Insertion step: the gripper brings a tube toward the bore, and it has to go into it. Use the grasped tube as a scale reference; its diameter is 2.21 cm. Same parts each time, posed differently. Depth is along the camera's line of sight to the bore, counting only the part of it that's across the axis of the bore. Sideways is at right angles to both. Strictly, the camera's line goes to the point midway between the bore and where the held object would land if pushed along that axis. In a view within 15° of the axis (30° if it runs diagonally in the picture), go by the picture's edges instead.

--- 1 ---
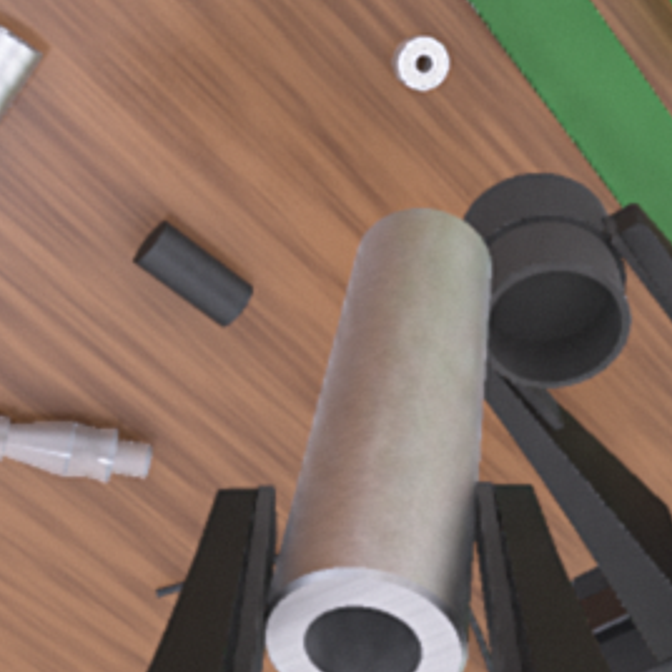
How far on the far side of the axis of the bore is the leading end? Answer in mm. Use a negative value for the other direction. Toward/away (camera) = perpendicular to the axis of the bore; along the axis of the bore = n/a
-18.0
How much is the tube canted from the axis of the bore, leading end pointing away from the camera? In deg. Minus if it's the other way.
2
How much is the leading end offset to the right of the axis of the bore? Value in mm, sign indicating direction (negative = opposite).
-20.0
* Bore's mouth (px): [553, 328]
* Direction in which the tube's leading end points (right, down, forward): [0.11, -0.50, 0.86]

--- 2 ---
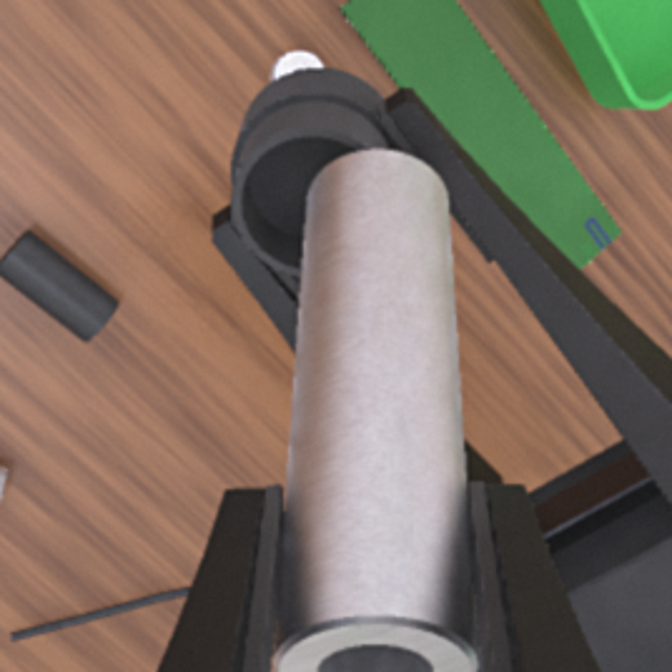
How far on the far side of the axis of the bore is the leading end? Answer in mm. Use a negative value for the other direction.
-2.7
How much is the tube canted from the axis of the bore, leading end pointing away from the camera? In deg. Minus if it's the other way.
-19
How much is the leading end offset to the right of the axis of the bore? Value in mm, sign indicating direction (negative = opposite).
10.2
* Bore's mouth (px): [313, 205]
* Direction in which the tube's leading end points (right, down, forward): [0.00, -0.68, 0.73]

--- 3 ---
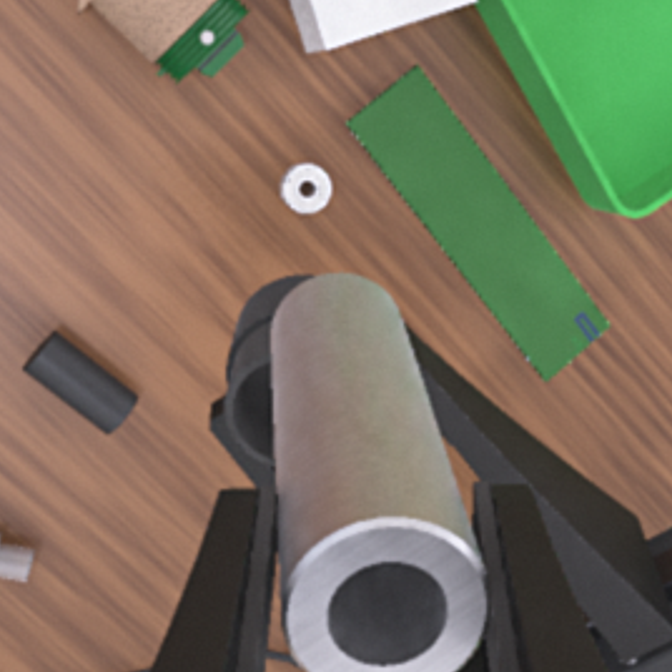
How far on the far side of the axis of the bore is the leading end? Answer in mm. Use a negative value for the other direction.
-26.4
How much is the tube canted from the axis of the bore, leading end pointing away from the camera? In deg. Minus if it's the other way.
7
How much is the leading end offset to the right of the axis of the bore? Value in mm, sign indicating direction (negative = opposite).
5.7
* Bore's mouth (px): [294, 412]
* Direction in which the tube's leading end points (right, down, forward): [-0.11, -0.30, 0.95]

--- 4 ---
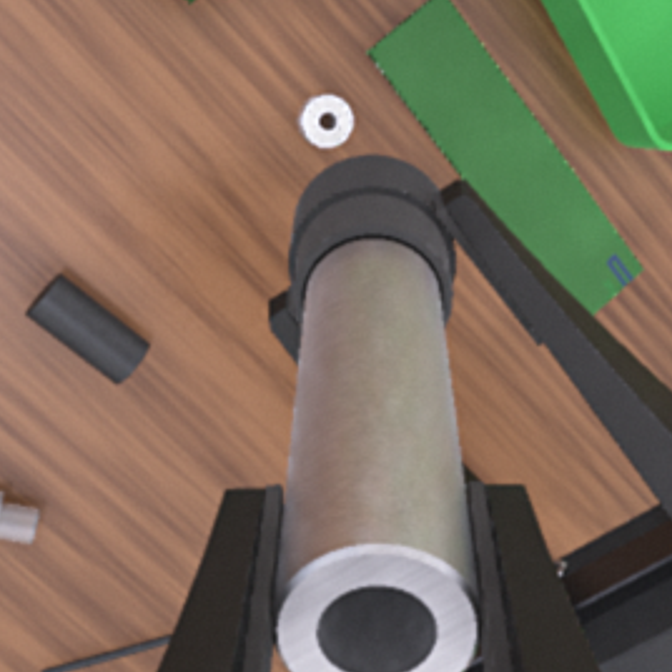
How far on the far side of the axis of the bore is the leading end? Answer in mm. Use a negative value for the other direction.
0.0
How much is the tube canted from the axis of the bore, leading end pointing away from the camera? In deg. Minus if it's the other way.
0
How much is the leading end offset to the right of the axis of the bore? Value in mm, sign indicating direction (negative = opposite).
0.0
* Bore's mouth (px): [372, 299]
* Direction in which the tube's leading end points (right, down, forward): [-0.02, -0.41, 0.91]

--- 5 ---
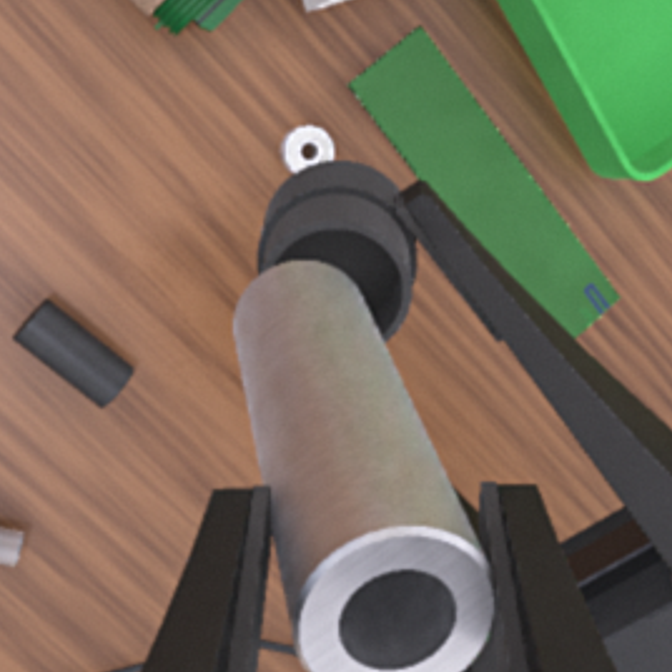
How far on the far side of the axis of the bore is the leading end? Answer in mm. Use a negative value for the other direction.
1.3
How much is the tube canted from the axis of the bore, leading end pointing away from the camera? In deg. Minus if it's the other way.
2
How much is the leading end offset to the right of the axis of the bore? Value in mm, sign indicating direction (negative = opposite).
-5.5
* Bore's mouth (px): [335, 291]
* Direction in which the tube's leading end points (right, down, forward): [-0.20, -0.34, 0.92]

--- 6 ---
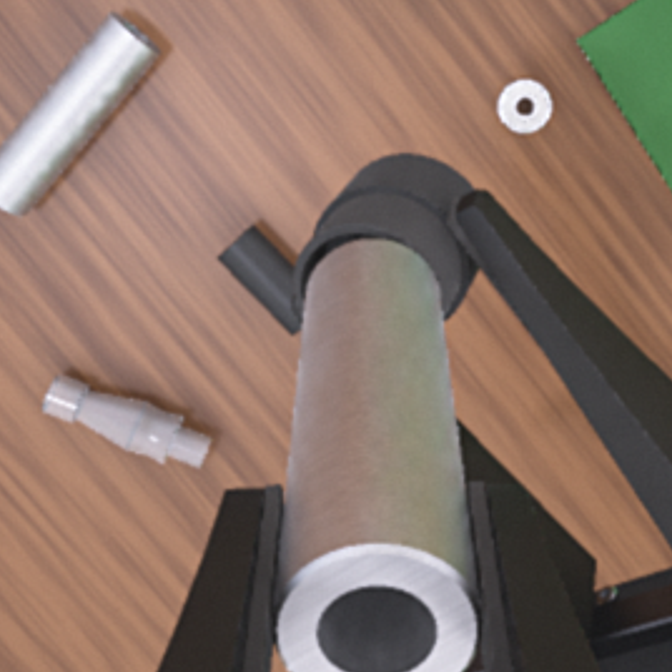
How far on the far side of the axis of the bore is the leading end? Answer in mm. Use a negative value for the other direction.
-2.6
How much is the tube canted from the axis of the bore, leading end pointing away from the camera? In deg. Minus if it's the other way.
11
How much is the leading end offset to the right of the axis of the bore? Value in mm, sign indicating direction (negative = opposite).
1.3
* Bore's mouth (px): [365, 296]
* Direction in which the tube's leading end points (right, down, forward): [-0.02, -0.41, 0.91]

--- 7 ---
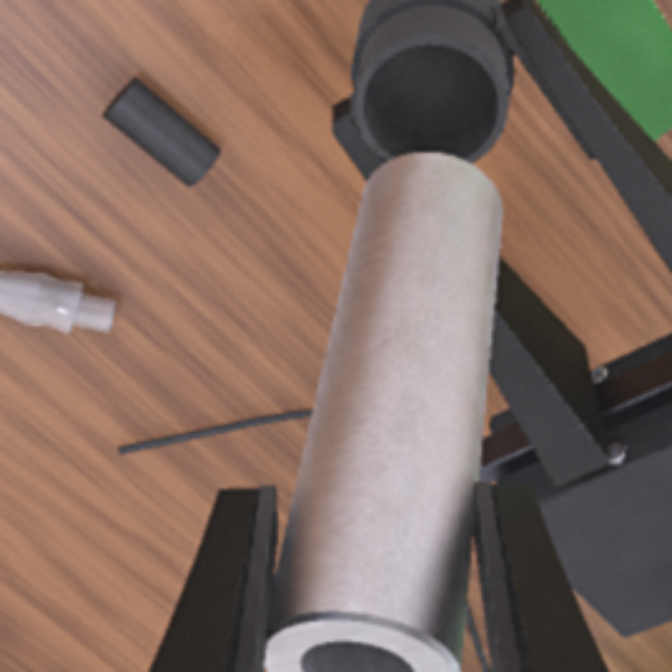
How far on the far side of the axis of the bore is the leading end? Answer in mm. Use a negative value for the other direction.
5.0
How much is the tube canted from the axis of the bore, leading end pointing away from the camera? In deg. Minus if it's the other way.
-10
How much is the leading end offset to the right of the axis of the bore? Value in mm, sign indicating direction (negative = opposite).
1.0
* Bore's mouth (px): [430, 107]
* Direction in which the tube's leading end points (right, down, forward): [0.13, -0.67, 0.73]

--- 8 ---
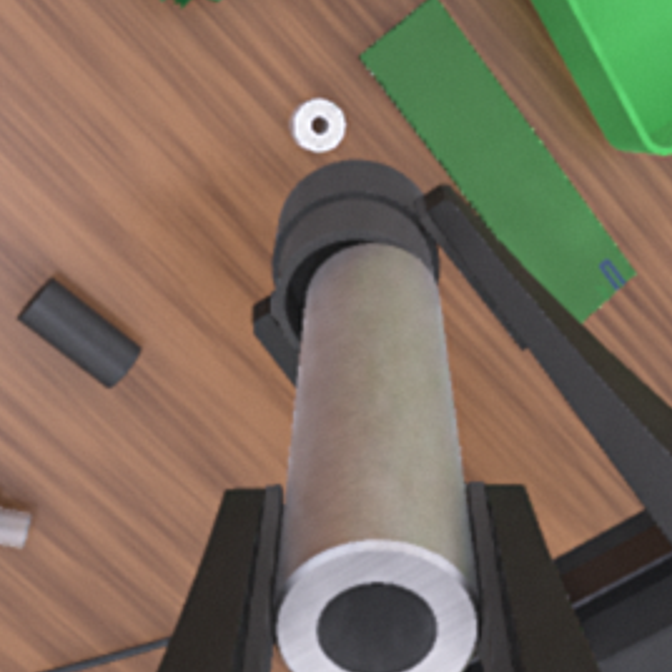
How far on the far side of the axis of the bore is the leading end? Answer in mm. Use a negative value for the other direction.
0.0
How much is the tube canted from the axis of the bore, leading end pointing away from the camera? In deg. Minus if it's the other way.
1
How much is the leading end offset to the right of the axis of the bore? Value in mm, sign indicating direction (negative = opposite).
2.9
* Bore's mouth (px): [355, 304]
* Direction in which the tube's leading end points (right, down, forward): [-0.02, -0.39, 0.92]
